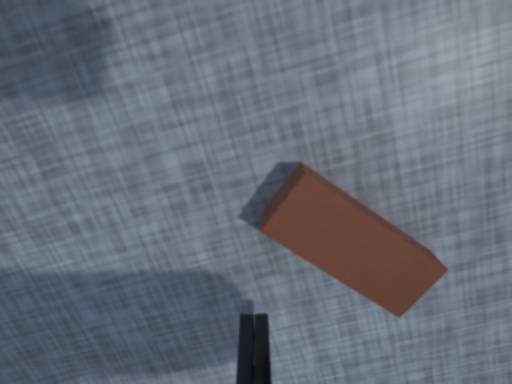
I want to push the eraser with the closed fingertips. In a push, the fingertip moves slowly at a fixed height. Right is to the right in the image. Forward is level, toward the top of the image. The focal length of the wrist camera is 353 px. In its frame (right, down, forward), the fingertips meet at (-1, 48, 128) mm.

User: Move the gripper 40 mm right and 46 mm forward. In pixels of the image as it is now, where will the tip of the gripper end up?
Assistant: (378, 207)

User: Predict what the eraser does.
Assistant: It slides, and turns clockwise by about 45° (seen from above).
